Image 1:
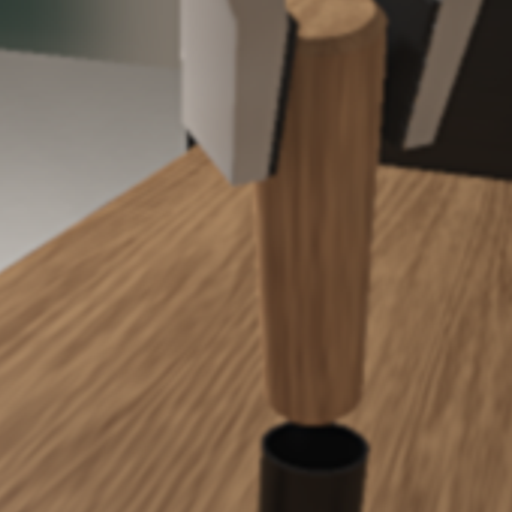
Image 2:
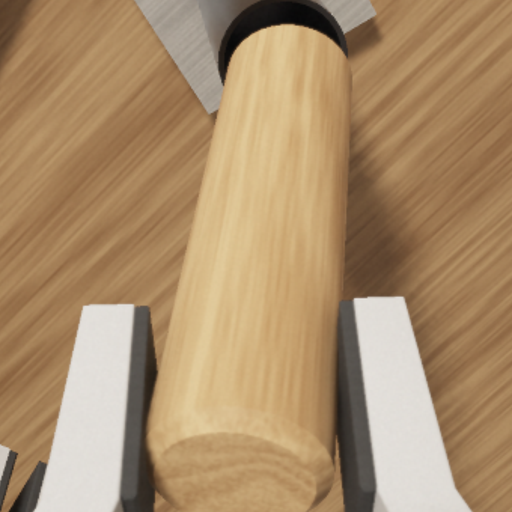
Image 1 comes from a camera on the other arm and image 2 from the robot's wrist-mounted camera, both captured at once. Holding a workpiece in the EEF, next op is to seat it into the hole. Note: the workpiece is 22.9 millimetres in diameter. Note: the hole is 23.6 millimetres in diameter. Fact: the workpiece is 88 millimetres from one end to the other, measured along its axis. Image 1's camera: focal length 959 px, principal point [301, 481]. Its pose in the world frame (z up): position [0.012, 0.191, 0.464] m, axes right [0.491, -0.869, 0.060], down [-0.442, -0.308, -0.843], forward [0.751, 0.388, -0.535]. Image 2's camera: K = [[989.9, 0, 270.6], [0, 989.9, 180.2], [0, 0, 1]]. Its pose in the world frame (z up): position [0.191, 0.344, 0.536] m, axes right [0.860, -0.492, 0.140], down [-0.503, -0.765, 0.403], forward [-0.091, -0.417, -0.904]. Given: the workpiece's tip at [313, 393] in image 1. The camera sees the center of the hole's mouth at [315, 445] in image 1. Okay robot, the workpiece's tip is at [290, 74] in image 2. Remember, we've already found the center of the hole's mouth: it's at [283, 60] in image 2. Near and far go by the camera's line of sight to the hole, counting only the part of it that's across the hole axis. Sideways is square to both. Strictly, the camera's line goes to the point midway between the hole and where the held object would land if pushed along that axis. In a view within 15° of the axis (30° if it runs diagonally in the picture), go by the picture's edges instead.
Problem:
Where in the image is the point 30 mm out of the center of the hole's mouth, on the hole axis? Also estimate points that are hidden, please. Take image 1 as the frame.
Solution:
[324, 327]
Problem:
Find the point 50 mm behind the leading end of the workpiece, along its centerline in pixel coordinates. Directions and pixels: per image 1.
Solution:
[314, 210]
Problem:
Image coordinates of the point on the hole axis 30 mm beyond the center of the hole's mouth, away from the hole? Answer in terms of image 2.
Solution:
[310, 112]
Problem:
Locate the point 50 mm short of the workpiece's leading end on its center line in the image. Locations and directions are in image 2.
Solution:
[265, 259]
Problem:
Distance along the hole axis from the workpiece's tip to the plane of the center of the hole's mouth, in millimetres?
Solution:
13.2 mm
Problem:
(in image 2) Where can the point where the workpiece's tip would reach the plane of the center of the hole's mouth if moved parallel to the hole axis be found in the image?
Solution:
[279, 53]
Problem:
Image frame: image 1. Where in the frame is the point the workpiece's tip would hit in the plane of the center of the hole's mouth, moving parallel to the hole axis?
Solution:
[309, 443]
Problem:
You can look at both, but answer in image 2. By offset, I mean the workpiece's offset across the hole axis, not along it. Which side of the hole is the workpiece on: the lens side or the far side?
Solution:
the lens side
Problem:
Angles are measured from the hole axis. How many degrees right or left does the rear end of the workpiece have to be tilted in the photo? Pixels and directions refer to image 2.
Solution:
18° right.
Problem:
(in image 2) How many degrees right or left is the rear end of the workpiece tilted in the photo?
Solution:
18° left.
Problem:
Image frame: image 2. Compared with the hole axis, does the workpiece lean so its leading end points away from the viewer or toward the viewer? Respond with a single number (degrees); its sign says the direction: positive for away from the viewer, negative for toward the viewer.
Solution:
-8
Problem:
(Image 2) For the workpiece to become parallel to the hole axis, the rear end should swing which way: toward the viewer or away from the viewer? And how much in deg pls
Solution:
Toward, 8°
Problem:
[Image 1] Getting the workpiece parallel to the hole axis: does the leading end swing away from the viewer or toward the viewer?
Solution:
Toward
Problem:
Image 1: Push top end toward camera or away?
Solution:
away
